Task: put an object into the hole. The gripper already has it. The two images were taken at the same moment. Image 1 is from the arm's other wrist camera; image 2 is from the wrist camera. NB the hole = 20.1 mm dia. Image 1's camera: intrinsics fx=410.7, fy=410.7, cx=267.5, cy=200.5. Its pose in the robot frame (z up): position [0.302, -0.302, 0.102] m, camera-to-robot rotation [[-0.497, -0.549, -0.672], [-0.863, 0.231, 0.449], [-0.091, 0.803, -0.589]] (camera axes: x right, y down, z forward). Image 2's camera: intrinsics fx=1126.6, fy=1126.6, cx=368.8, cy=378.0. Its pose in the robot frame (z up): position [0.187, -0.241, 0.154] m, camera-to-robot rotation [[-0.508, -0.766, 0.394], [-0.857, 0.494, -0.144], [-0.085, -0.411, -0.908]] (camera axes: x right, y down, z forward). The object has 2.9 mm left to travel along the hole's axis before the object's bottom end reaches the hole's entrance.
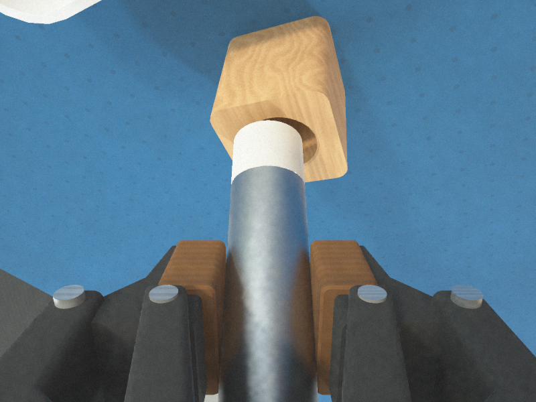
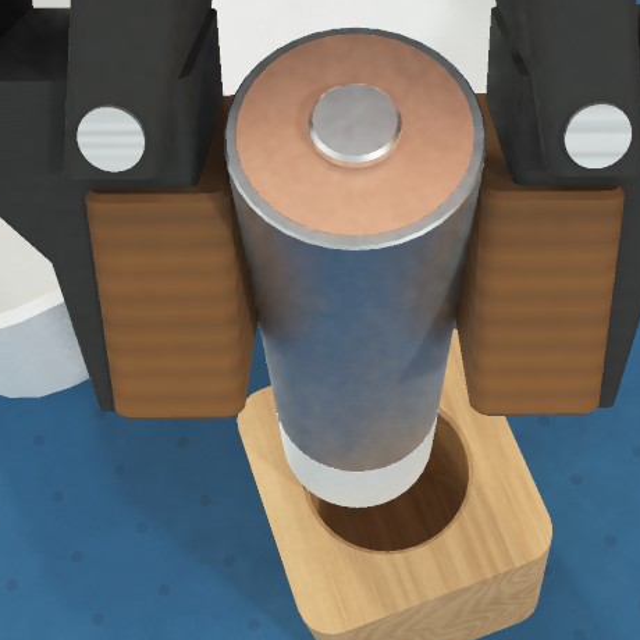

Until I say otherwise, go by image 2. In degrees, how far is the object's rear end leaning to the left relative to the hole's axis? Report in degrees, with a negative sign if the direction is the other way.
-4.6
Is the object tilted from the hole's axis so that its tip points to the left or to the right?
Left
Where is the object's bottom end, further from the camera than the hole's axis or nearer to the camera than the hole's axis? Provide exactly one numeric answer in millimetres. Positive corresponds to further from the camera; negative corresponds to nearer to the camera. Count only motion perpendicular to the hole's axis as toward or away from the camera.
4.2
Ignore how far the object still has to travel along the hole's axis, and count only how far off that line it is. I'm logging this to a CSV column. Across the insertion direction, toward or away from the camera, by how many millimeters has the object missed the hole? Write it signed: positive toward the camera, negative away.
-4.2
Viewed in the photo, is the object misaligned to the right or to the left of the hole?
Left
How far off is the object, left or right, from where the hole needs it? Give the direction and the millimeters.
2.6 mm left
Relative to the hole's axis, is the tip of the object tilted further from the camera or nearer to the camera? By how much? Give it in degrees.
Further, 3.5°
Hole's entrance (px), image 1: (281, 146)
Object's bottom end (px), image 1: (268, 143)
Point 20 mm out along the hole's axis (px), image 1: (275, 204)
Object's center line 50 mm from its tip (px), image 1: (268, 332)
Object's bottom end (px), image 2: (357, 436)
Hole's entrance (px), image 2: (387, 470)
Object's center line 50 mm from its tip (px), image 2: (356, 236)
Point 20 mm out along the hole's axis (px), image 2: (374, 408)
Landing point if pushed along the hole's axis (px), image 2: (359, 444)
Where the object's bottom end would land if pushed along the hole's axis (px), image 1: (268, 136)
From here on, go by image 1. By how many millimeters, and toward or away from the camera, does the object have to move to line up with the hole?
3.4 mm away from the camera.
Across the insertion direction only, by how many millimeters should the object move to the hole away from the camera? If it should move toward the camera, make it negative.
+3.4 mm
